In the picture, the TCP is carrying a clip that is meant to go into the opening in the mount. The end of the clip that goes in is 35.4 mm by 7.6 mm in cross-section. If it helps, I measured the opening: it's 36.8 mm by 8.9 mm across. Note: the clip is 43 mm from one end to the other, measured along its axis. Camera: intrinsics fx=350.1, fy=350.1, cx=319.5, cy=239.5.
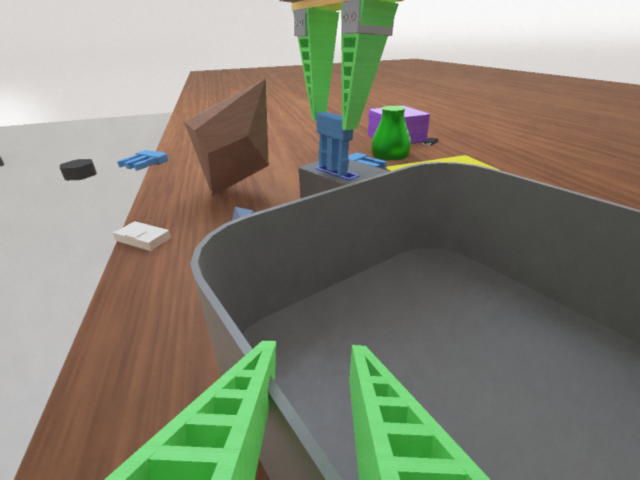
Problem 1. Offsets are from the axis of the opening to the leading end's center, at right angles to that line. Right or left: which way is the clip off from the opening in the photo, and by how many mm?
Left, 3.3 mm
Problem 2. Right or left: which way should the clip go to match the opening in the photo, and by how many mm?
Right, 3.3 mm
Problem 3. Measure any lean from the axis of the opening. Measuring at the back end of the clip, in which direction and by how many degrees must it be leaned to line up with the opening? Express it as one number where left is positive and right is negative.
+2°
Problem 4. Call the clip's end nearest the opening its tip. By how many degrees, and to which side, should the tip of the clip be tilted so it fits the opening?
2° to the right
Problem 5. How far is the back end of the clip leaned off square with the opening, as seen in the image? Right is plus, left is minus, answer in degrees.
2°
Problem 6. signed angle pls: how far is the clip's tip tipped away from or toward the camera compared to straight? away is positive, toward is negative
-3°
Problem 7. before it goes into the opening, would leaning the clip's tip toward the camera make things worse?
yes
